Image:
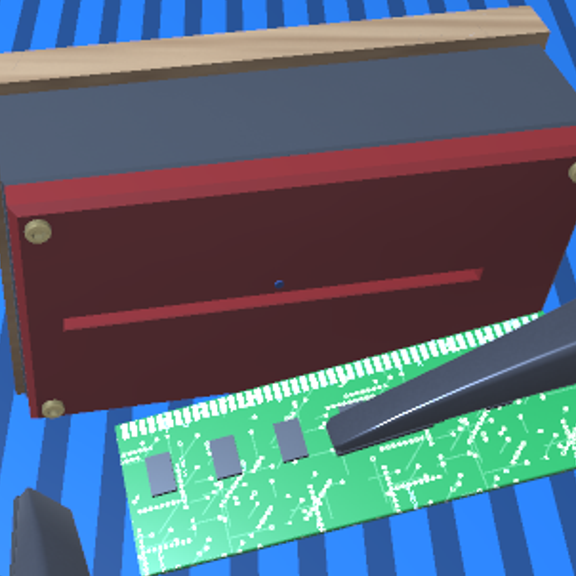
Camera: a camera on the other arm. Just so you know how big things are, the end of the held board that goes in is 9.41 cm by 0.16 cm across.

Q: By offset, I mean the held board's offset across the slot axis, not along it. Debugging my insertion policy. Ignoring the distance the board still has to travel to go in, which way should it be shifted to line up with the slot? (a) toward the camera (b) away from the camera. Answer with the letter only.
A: a
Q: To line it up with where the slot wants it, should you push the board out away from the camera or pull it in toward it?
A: Pull in
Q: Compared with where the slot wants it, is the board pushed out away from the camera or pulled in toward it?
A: Pushed out
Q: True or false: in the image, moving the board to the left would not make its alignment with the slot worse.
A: True
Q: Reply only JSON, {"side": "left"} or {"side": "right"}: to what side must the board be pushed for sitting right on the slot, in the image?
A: {"side": "left"}
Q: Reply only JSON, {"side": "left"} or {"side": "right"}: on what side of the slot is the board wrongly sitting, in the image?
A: {"side": "right"}
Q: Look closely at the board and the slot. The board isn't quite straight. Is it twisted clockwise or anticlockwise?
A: anticlockwise
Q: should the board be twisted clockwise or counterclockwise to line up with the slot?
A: clockwise
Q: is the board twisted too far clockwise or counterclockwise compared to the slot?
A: counterclockwise
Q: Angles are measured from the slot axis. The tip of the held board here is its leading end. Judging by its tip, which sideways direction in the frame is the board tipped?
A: Right
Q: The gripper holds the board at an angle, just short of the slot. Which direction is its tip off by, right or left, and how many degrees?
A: Right, 3 degrees
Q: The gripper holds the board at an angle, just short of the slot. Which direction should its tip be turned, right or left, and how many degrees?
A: Left, 3 degrees
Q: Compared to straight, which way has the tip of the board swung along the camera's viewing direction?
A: Toward the camera
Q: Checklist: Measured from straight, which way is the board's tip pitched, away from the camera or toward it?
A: The tip is pitched 8° toward the camera.
